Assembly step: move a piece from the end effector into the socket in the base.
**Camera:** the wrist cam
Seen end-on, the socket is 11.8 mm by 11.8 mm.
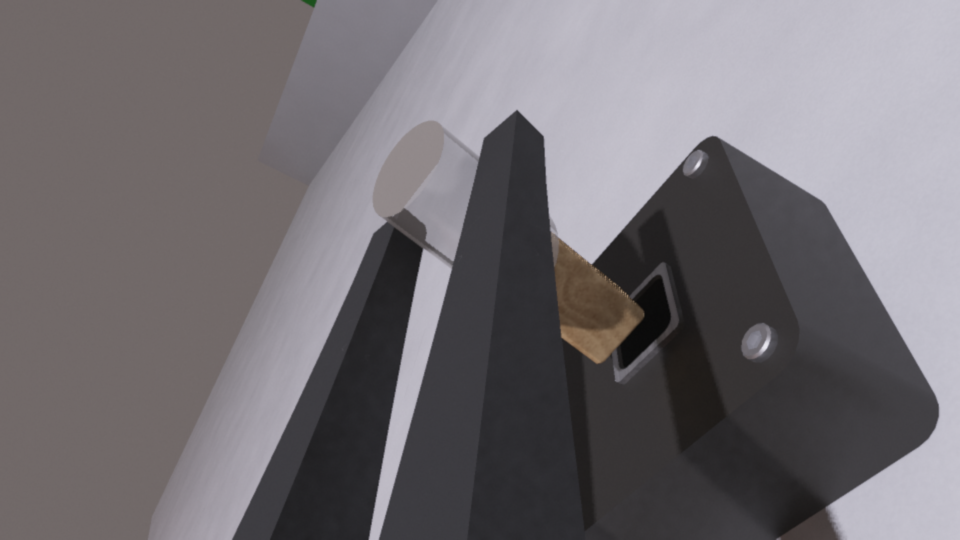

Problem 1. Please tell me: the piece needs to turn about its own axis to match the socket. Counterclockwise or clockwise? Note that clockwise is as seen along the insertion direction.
Clockwise
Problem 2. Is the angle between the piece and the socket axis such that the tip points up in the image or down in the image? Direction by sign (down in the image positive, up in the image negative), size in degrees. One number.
10.2
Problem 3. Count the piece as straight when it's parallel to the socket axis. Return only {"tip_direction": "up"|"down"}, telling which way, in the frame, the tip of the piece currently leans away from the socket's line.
{"tip_direction": "down"}
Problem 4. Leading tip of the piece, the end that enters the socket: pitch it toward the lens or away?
Toward the lens
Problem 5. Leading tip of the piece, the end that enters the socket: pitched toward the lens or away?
Away
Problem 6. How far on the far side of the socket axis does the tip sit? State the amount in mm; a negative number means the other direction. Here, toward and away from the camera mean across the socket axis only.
-0.7
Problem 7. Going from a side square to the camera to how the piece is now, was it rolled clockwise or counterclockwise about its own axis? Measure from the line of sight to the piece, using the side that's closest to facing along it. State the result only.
Clockwise
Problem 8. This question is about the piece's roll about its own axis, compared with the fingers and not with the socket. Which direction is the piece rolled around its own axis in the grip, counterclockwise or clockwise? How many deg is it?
Counterclockwise, 22.7°
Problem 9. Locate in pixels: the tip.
[611, 326]
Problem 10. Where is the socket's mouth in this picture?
[640, 321]
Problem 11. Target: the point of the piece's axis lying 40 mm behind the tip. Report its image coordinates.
[411, 169]
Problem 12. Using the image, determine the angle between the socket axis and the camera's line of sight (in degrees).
61.0°
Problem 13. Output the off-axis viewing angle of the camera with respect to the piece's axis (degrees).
57.7°
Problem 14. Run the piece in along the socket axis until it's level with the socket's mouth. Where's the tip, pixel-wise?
[634, 338]
